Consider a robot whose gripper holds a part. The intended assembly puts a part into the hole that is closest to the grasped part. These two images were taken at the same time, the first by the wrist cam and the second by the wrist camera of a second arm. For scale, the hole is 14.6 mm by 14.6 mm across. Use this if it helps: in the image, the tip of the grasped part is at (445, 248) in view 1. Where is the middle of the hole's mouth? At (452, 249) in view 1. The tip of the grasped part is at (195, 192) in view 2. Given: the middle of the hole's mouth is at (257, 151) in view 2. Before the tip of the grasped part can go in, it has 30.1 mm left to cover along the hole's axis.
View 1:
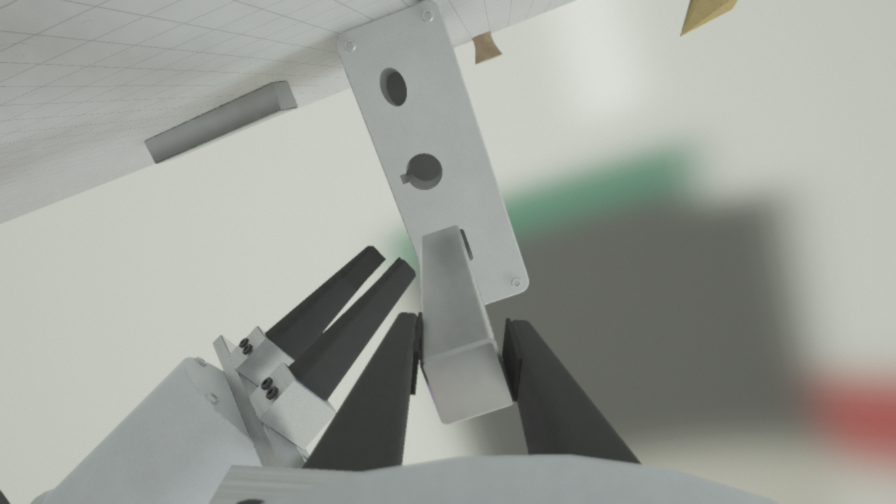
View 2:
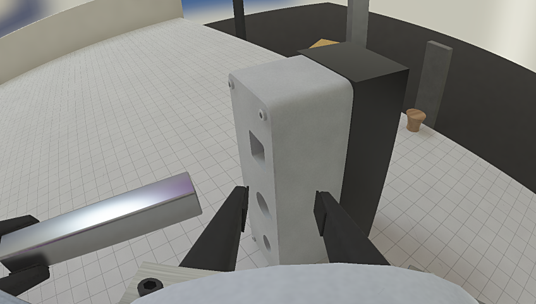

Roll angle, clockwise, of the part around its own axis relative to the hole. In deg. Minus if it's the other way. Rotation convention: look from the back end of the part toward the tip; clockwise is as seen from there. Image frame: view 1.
+1
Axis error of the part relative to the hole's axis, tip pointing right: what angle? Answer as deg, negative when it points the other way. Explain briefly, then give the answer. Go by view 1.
Tip at (445, 248)
50 mm back along its center line: (453, 296)
If it were straight, that would be at (447, 297)
The difference has a component of 5.8 px right
At about 3.74 px/mm, that's 5.8 / 3.74 = 1.6 mm
Its back end leans asin(1.6 / 50) = 2° that way, so its tip points left
Answer: -2
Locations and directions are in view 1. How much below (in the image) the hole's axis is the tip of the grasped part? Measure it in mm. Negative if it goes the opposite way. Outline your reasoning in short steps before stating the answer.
Tip at (445, 248), hole at (452, 249)
Gap along the axis ≈ 30.1 mm
Pushed straight in, it lands at (444, 229)
Its miss has a component of 20.0 px up in the image
Scale that way ≈ 2.31 px/mm
Offset = 20.0 / 2.31 = 8.7 mm
Answer: -8.7
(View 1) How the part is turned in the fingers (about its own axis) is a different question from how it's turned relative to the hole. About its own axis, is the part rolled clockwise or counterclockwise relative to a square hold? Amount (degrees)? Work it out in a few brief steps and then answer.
Across its tip, its midline runs from (427, 254) to (462, 242)
Square in the fingers, that would run from (426, 247) to (463, 249)
So it's rolled about 23° counterclockwise
Answer: 23 degrees counterclockwise
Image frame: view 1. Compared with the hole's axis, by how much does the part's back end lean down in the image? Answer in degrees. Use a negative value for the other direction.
-1
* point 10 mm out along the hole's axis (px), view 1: (453, 256)
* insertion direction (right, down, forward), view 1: [-0.02, -0.28, 0.96]
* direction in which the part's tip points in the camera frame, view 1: [-0.05, -0.27, 0.96]
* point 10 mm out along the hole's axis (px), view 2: (235, 158)
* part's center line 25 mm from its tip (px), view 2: (140, 211)
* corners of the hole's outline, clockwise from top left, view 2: (248, 128), (263, 146), (266, 173), (251, 155)
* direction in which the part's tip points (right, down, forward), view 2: [0.90, -0.31, 0.32]
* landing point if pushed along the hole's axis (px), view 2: (259, 168)
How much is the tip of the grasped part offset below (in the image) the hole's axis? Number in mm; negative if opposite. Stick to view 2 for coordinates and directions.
+7.3
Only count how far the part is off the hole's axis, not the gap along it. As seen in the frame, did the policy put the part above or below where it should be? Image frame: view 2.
Below
